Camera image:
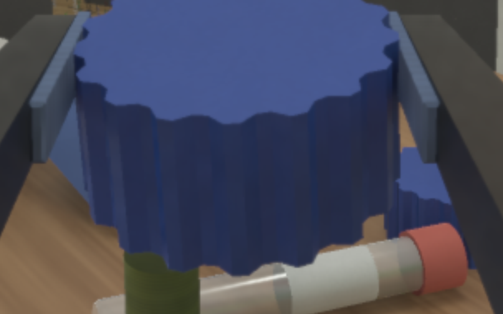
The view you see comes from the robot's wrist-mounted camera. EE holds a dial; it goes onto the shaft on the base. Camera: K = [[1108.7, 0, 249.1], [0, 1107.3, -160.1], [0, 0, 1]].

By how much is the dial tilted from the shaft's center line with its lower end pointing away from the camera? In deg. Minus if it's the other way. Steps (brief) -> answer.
If it were straight, the dial would be seen about 64° from end-on
It's seen about 56° from end-on
Its top leans 64 - 56 = 8° towards the camera, so its lower end points away from the camera
Answer: 8

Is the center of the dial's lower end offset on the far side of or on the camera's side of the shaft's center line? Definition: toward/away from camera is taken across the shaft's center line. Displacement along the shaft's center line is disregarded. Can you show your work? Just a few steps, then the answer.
Lower end at (242, 171), shaft at (161, 252)
Gap along the axis ≈ 9.9 mm
Pushed straight on, it lands at (243, 260)
Its miss has a component of 10.7 px towards the camera
Scale that way ≈ 5.1 px/mm
Offset = 10.7 / 5.1 = 2.1 mm
Answer: camera's side

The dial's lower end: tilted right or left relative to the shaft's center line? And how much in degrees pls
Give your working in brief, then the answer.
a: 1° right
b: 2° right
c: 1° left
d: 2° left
Lower end at (242, 171)
10 mm back along its center line: (237, 85)
If it were straight, that would be at (241, 79)
The difference has a component of 4.2 px left
At about 9.93 px/mm, that's 4.2 / 9.93 = 0.4 mm
Its top leans asin(0.4 / 10) = 2° that way, so its lower end points right
Answer: b

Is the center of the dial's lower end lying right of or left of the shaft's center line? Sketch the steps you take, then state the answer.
Lower end at (242, 171), shaft at (161, 252)
Gap along the axis ≈ 9.9 mm
Pushed straight on, it lands at (243, 260)
Its miss has a component of 81.9 px right
Scale that way ≈ 9.54 px/mm
Offset = 81.9 / 9.54 = 8.6 mm
Answer: right

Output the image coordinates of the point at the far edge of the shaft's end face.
(162, 233)

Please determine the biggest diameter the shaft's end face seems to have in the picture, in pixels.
75 px

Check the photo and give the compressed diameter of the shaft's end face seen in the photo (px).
40 px

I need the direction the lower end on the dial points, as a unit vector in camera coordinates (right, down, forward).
[0.05, 0.95, 0.30]
